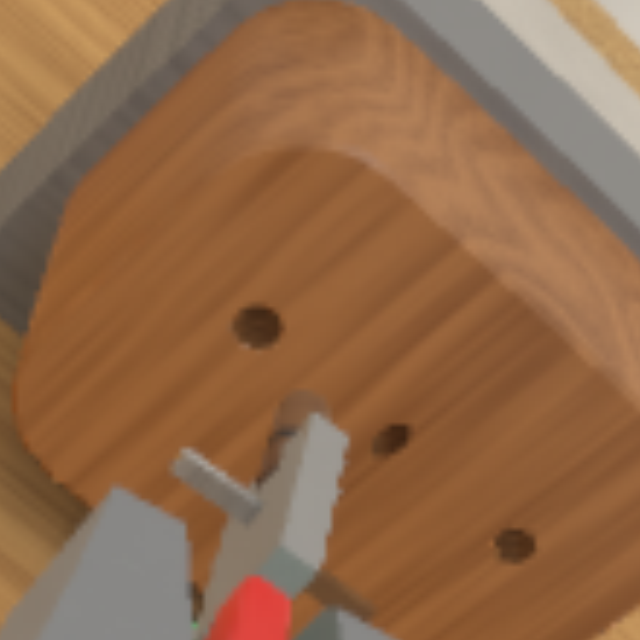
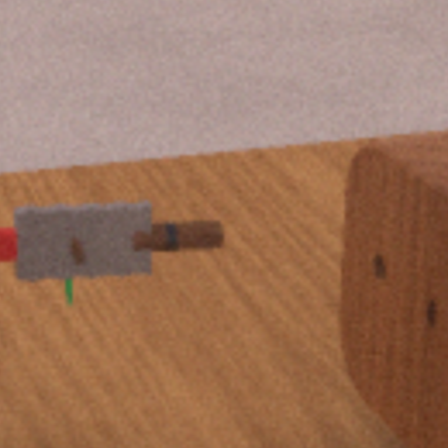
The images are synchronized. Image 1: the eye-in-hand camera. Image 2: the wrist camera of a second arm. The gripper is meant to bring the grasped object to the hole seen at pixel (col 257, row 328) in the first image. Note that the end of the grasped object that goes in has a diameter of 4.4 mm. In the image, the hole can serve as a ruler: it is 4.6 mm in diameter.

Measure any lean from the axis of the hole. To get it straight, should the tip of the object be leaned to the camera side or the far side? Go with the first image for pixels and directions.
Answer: Lean it 7° to the camera side.
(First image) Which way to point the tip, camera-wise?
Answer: Toward the camera.
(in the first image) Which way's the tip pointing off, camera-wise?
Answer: Away from the camera.
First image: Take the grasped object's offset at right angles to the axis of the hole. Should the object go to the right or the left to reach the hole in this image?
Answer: The left
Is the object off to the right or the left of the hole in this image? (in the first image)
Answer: The right
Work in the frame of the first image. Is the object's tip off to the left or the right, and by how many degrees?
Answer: The right, 5°
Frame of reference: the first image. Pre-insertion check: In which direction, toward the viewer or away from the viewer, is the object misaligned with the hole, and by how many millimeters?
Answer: Toward the viewer, 8.2 mm
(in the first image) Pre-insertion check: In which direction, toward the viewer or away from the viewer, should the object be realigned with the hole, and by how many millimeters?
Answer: Away from the viewer, 8.2 mm
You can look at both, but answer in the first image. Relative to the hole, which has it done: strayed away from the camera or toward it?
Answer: toward
